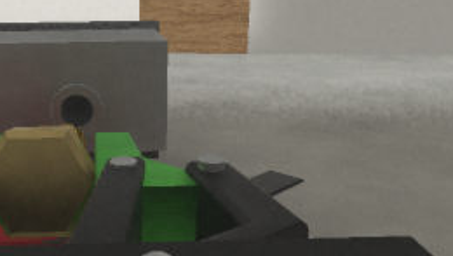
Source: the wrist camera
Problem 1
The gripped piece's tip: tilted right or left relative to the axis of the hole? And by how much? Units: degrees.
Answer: 0 degrees
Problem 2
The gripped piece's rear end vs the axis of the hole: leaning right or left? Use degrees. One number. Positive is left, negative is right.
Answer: 0
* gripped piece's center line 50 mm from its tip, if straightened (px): (55, 204)
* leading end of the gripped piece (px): (67, 142)
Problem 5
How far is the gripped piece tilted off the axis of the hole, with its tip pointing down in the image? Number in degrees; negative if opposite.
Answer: 11
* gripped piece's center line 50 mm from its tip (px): (52, 163)
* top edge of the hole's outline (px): (76, 94)
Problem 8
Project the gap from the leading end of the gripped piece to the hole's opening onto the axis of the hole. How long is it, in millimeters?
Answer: Unclear from nearly end-on: probably 24 to 45 mm. A look from the side would settle it.
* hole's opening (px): (76, 110)
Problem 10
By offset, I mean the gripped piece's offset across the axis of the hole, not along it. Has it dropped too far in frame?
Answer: Yes
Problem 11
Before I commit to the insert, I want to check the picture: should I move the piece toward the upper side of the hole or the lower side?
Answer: Move it toward the upper side in the picture.
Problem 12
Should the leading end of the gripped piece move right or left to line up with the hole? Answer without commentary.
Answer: right
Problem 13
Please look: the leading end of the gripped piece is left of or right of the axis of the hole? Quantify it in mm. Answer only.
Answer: left, 1.7 mm
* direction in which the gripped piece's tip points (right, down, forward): [-0.01, -0.08, 1.00]
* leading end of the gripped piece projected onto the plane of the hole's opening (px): (72, 120)
